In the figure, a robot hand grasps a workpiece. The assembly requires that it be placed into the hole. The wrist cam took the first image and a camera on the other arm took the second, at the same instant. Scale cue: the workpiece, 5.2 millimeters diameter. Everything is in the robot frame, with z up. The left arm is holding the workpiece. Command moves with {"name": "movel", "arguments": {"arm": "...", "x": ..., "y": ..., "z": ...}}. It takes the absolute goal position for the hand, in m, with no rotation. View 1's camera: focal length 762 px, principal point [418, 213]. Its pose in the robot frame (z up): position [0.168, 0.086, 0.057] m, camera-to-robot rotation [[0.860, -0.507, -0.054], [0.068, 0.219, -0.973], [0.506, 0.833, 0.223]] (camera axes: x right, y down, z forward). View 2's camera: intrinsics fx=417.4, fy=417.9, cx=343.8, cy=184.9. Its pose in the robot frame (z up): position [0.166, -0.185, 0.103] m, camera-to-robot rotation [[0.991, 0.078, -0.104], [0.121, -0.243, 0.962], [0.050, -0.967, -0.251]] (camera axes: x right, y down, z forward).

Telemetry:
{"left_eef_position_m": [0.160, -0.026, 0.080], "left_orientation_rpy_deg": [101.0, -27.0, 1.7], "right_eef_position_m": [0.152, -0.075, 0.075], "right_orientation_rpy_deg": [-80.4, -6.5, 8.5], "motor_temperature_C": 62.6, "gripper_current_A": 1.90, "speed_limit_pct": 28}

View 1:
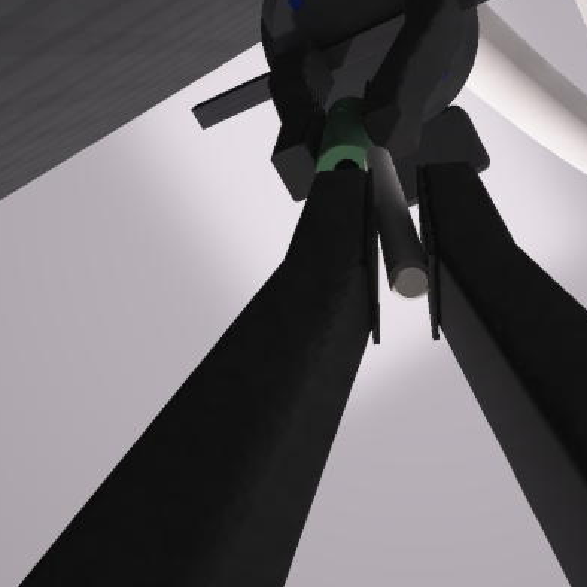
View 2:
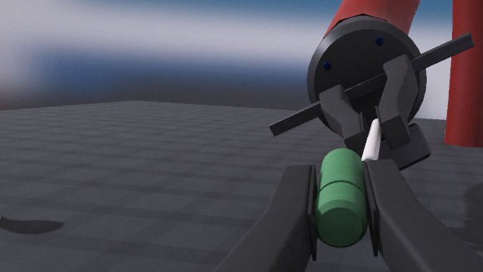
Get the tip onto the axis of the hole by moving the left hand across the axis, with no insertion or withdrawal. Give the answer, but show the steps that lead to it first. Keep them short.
Now at [0.160, -0.026, 0.080]
Move by [-0.008, -0.001, 0.002]
x: 0.160 - 0.008 = 0.152
y: -0.026 - 0.001 = -0.027
z: 0.080 + 0.002 = 0.082
So: {"name": "movel", "arguments": {"arm": "left", "x": 0.152, "y": -0.027, "z": 0.082}}
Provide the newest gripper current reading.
1.90 A
